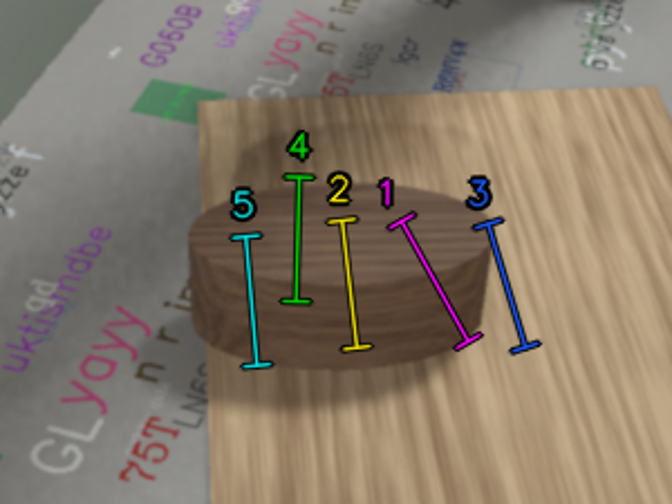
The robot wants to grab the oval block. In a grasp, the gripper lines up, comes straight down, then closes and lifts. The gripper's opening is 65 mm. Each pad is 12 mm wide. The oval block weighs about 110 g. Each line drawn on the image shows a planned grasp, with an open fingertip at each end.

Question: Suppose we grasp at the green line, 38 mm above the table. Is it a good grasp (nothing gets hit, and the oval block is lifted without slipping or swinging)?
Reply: Yes
